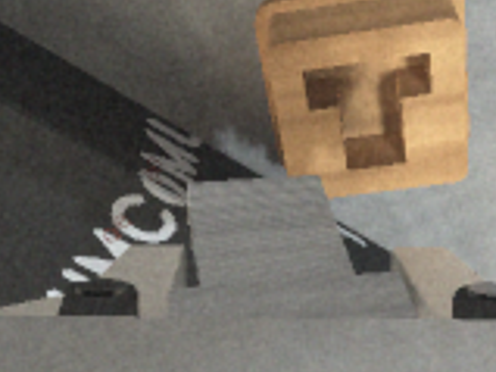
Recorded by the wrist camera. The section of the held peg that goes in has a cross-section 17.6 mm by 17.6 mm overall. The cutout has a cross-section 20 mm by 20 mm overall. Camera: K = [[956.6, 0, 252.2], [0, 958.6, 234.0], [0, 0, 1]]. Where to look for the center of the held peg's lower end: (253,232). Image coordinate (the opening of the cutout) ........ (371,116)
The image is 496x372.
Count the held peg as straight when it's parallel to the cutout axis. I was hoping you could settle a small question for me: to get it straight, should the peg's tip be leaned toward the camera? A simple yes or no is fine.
Yes
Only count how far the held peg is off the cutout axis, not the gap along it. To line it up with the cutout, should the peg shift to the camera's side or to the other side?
the other side
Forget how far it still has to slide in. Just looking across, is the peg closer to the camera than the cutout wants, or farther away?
closer
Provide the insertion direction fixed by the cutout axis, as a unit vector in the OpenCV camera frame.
[0.02, -0.61, 0.79]
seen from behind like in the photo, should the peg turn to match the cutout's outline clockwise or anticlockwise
anticlockwise
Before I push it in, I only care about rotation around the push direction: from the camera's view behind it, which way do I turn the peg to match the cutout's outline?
Counterclockwise
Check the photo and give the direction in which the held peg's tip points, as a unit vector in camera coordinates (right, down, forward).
[-0.12, -0.54, 0.83]
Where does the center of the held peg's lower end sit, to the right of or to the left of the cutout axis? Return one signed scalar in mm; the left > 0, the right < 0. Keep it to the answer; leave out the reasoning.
+18.7
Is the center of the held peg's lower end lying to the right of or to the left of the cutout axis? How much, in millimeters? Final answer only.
Left, 18.7 mm
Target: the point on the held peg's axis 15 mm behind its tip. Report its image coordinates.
(267,297)
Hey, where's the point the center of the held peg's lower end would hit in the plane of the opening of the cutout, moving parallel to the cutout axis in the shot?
(255,115)
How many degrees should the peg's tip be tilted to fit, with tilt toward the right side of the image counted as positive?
8°
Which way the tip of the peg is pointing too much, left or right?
It points too much to the left.
